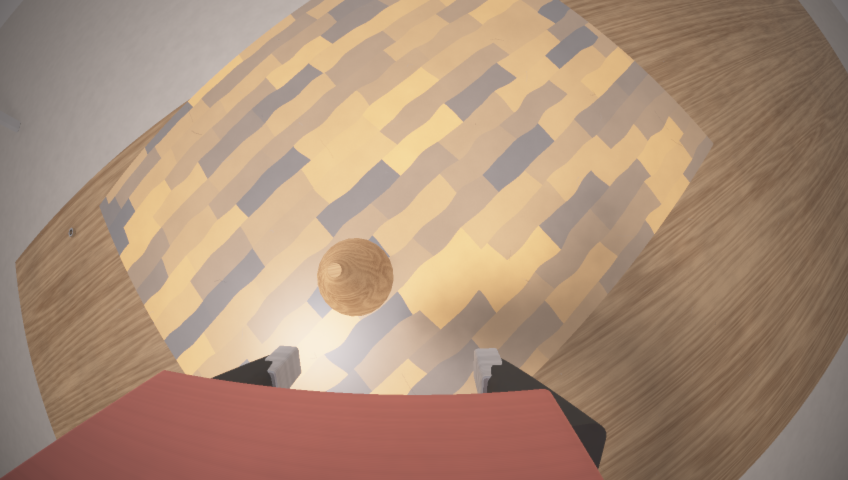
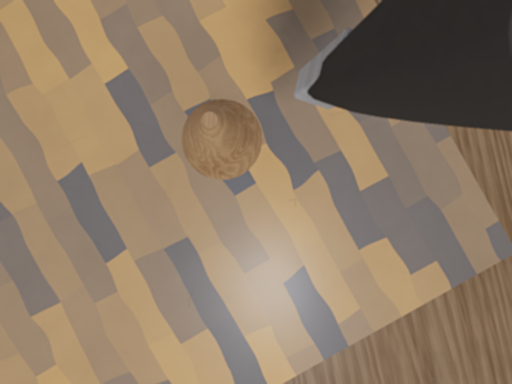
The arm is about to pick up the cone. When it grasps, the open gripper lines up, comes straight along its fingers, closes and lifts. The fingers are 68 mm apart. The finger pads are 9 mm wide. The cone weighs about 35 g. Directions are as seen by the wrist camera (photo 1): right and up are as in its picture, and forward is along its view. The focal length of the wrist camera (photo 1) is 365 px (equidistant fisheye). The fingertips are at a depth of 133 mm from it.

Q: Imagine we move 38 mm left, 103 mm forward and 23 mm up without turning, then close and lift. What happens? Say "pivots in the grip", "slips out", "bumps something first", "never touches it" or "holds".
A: holds

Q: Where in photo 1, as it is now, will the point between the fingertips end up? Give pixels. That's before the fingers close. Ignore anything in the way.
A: [343, 277]
